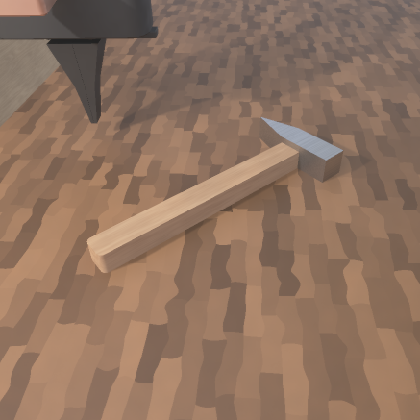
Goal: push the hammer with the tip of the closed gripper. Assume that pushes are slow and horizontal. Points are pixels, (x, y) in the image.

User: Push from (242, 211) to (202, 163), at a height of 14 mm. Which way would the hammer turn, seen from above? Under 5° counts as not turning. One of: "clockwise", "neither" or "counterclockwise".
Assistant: clockwise
